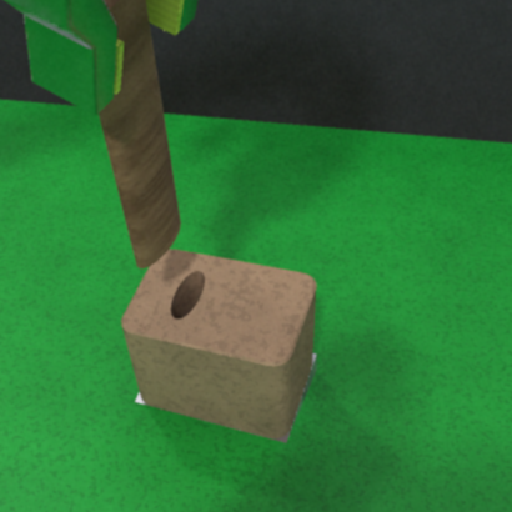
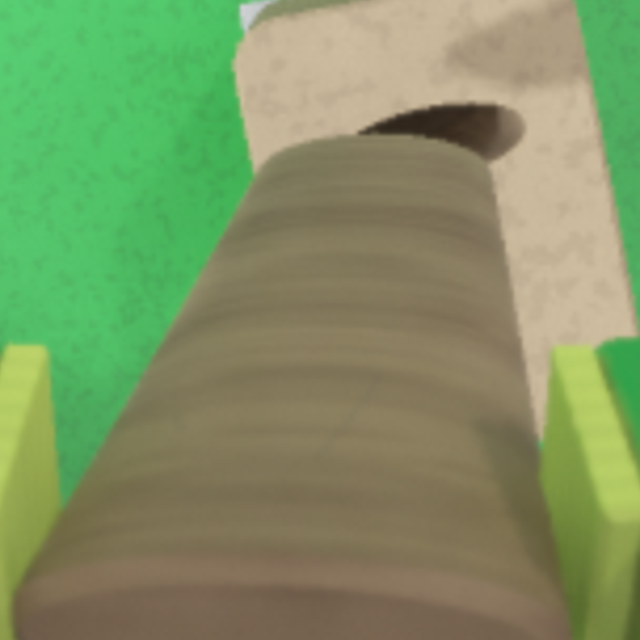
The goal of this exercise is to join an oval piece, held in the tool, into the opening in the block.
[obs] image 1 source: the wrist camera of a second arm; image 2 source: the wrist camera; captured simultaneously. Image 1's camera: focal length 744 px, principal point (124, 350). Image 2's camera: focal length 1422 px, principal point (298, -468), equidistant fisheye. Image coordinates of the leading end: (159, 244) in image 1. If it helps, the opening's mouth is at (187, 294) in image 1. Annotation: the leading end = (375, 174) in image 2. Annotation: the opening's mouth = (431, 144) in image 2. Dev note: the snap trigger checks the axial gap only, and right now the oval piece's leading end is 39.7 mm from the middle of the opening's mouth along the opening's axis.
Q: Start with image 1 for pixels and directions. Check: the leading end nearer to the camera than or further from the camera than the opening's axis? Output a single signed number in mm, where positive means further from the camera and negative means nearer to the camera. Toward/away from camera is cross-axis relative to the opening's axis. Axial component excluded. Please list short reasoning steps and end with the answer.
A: Leading end at (159, 244), opening at (187, 294)
Gap along the axis ≈ 39.7 mm
Pushed straight in, it lands at (170, 308)
Its miss has a component of 11.3 px nearer to the camera
Scale that way ≈ 1.7 px/mm
Offset = 11.3 / 1.7 = 6.6 mm
So: -6.6
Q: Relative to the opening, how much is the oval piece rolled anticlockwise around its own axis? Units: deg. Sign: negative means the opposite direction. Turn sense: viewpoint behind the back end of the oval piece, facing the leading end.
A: -11
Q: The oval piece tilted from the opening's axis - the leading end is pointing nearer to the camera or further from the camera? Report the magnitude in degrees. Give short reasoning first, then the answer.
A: Leading end at (159, 244)
50 mm back along its center line: (140, 151)
If it were straight, that would be at (140, 140)
The difference has a component of 9.8 px nearer to the camera
At about 1.79 px/mm, that's 9.8 / 1.79 = 5.5 mm
Its back end leans asin(5.5 / 50) = 6° that way, so its leading end points further from the camera
So: Further, 6 degrees
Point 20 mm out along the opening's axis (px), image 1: (183, 263)
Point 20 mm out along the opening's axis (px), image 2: (444, 165)
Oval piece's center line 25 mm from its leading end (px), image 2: (365, 227)
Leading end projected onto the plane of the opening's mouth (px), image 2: (361, 130)
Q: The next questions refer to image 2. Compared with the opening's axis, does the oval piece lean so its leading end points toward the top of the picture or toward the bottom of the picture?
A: Up
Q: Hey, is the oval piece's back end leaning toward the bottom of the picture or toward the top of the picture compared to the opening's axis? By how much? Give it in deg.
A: Down, 3 degrees
